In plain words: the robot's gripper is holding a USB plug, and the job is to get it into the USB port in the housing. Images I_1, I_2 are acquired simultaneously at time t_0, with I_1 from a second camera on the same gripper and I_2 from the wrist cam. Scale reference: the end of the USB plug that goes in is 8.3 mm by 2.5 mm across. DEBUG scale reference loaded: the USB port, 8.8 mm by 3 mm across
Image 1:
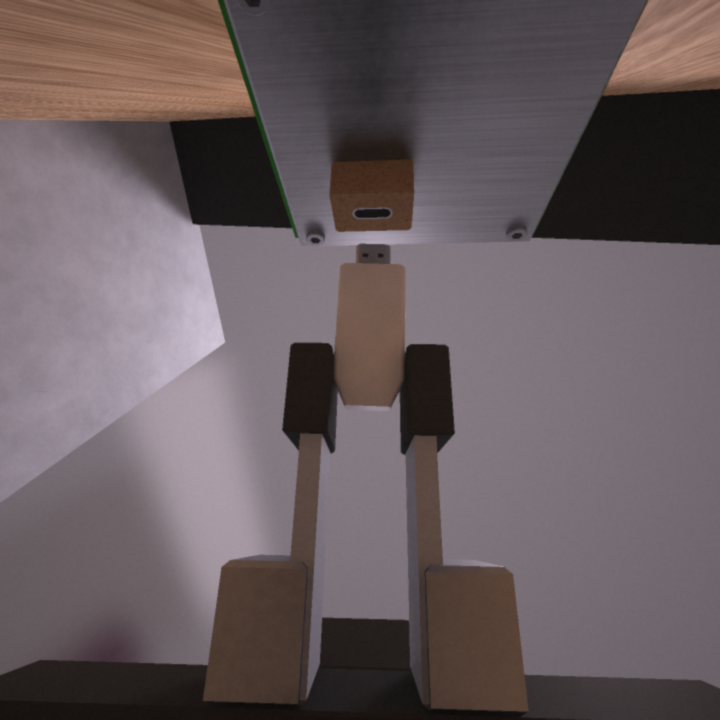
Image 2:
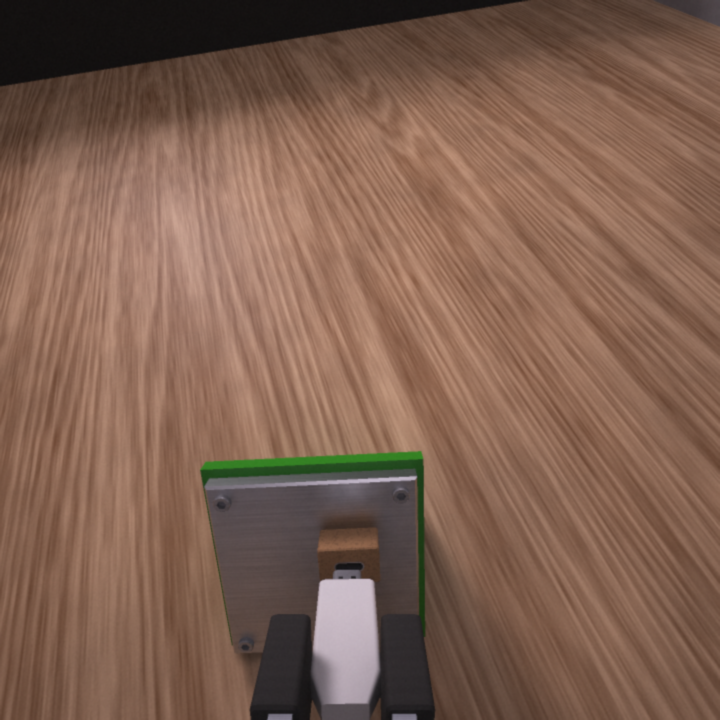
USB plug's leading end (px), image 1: [373, 246]
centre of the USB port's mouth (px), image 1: [372, 213]
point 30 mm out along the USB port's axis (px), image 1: [370, 325]
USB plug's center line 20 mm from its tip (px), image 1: [370, 322]
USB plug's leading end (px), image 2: [347, 573]
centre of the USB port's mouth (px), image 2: [349, 566]
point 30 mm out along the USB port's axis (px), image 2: [346, 660]
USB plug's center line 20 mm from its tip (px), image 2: [346, 630]
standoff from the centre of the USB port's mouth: 6.6 mm
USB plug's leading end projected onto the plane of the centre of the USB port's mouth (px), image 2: [347, 556]
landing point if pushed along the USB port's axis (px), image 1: [373, 224]
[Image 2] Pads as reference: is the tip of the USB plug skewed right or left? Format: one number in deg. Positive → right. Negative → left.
-1
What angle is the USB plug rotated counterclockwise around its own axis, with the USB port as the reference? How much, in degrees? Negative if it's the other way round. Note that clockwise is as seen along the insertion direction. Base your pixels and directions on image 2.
-3
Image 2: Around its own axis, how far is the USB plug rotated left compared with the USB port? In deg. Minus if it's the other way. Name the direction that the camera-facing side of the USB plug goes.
-3
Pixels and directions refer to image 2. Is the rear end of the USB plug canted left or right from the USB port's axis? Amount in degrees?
1° right
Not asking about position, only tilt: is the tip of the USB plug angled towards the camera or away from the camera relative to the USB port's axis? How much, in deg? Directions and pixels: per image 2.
4° away
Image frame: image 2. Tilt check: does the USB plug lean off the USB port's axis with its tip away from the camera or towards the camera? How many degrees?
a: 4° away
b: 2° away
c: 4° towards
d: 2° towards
a
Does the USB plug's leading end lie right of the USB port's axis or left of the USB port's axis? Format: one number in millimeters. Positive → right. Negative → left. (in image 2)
-0.5
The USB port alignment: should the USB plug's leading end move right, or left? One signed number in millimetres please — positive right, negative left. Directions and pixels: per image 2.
0.5
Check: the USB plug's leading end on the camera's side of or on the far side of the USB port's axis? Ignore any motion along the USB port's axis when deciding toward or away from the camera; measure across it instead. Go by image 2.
camera's side
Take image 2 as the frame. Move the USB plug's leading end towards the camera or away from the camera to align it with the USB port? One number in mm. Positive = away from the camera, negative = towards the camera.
3.9
